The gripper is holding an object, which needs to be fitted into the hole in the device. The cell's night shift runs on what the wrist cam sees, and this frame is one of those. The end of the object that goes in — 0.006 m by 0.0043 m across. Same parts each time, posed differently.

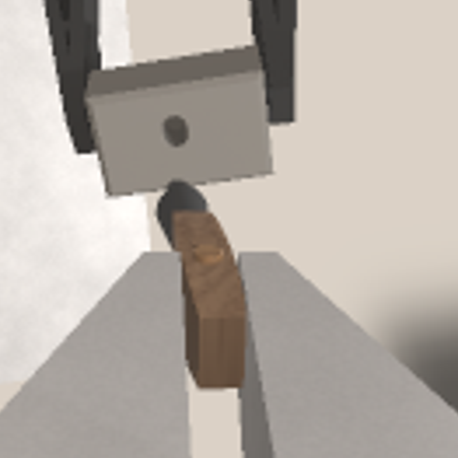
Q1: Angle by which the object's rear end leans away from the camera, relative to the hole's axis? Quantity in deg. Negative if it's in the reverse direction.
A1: -6.2
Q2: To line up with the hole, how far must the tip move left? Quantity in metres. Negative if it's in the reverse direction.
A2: 0.000
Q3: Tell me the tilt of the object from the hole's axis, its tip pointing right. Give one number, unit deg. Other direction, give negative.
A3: -5.9
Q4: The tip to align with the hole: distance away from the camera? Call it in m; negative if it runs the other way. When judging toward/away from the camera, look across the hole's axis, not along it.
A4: -0.003
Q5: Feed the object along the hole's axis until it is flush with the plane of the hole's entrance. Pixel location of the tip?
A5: (177, 146)
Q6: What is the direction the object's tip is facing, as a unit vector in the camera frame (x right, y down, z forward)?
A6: [-0.08, -0.48, 0.88]

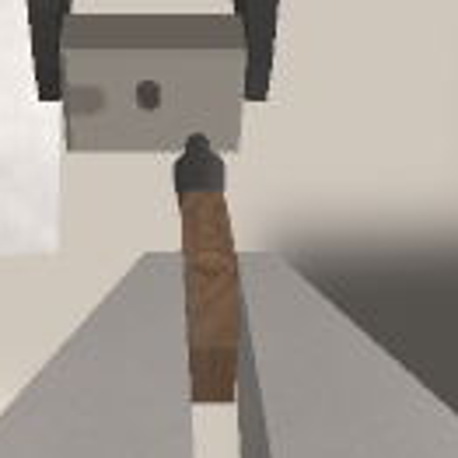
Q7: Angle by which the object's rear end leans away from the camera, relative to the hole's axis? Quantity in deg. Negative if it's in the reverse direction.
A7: +0.2
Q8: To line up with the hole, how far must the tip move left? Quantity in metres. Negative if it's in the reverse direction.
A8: +0.009
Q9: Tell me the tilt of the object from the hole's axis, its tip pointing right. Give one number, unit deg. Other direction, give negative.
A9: +0.1
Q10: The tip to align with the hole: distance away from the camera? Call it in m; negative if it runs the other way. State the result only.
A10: 0.000
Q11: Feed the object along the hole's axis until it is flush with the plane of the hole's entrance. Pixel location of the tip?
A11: (193, 96)
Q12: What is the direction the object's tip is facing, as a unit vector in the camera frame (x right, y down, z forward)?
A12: [0.00, -0.67, 0.74]
